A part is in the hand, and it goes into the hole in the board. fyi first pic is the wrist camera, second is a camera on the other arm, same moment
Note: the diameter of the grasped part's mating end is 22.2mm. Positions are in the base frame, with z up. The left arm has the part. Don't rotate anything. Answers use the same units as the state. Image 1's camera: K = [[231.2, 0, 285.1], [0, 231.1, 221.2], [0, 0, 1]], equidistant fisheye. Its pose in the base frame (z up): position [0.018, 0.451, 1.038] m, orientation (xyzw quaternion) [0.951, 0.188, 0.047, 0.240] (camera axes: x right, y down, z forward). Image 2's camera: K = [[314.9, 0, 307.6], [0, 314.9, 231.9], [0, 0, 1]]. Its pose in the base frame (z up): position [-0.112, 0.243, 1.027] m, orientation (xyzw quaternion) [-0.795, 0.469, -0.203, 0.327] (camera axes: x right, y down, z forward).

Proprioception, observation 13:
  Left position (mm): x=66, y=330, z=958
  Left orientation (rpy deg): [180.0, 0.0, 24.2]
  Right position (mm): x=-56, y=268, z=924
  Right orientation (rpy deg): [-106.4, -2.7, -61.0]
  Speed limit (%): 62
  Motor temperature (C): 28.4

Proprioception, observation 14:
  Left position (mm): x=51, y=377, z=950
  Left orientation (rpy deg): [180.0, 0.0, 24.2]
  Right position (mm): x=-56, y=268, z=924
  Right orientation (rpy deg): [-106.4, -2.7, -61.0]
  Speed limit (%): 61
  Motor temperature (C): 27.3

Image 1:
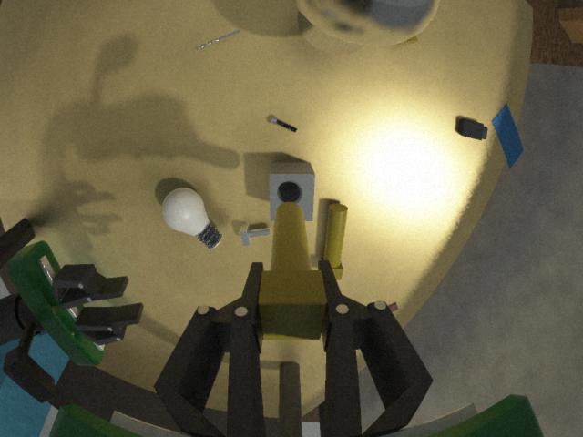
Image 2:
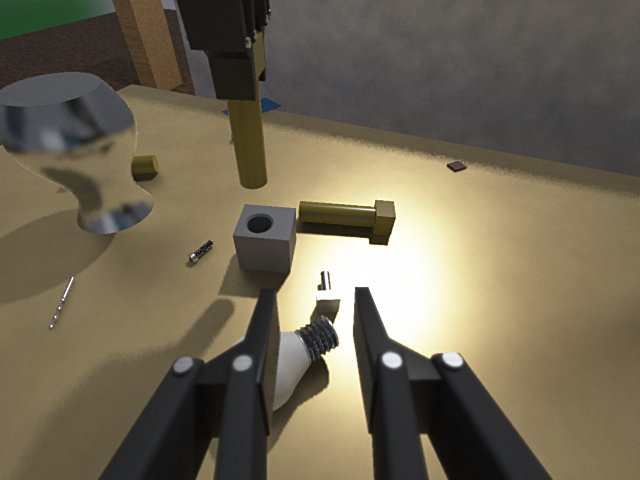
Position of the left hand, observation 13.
x=66, y=330, z=958
